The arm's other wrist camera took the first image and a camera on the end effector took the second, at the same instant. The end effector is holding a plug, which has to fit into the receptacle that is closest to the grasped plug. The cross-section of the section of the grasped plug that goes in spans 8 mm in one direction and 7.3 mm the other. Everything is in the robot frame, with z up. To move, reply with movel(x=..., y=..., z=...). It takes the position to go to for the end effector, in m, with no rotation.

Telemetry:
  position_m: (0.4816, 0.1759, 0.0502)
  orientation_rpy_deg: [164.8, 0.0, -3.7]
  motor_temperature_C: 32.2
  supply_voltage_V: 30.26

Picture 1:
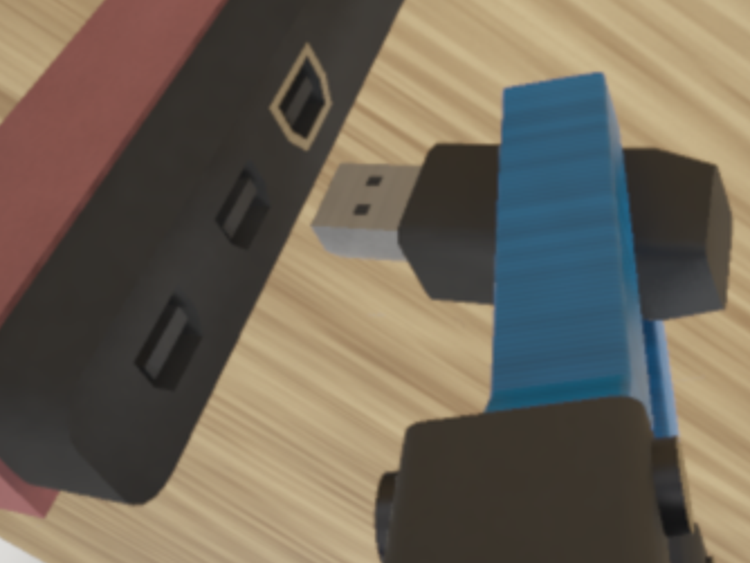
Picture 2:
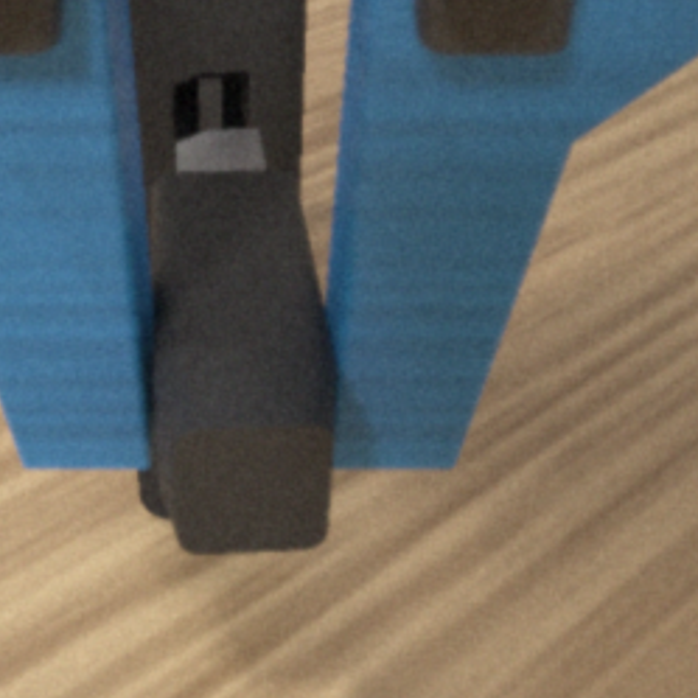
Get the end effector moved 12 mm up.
movel(x=0.4816, y=0.1759, z=0.0622)
